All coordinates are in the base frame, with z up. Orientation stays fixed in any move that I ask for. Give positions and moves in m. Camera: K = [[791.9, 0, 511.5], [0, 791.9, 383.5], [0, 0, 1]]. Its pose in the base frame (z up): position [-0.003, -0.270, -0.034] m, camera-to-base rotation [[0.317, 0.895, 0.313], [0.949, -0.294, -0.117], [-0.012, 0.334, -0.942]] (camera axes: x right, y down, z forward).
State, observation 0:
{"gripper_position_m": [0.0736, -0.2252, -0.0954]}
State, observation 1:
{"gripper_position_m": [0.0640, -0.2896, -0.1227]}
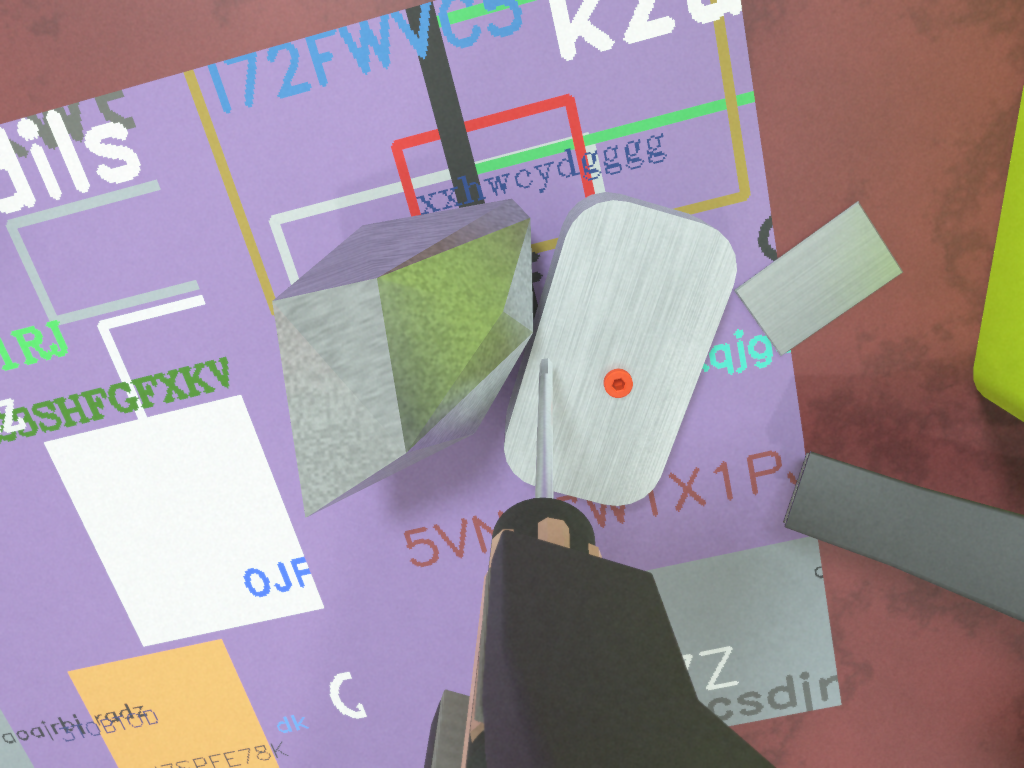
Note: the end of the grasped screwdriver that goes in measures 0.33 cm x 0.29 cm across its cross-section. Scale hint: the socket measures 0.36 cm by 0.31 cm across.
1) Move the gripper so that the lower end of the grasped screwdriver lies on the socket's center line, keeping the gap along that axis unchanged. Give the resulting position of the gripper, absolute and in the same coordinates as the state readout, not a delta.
[0.0779, -0.2738, -0.1227]
